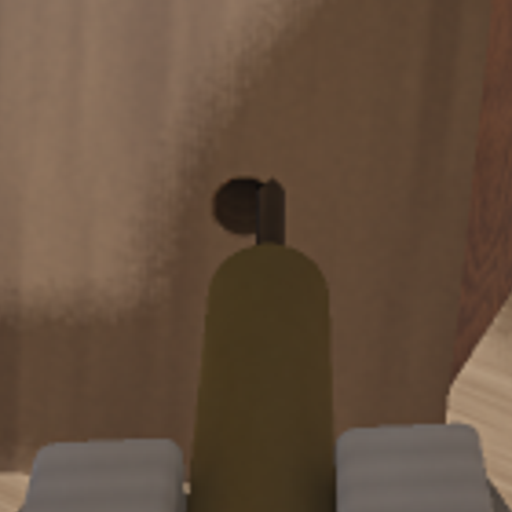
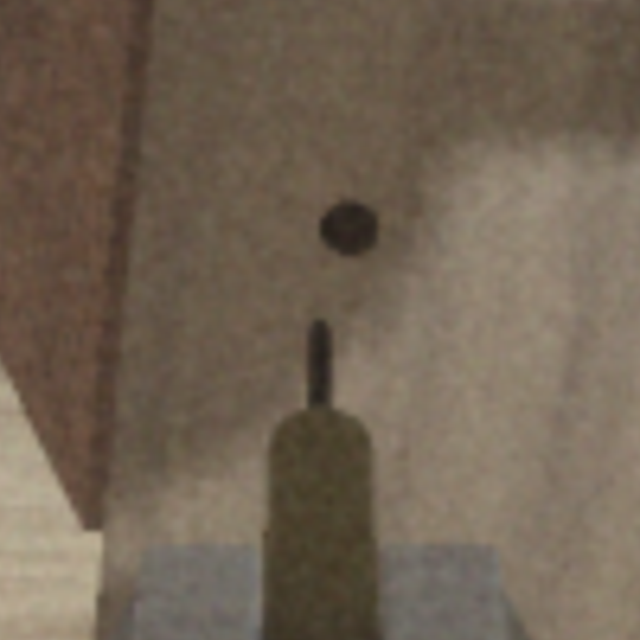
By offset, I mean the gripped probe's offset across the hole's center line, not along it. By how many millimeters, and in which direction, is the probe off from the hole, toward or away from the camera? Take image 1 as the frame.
4.5 mm toward the camera

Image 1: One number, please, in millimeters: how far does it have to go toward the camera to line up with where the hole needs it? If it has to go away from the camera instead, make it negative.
-4.5 mm

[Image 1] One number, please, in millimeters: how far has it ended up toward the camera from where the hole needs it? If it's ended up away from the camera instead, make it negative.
+4.5 mm

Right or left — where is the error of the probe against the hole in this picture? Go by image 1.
Right

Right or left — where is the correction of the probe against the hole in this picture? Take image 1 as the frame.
Left
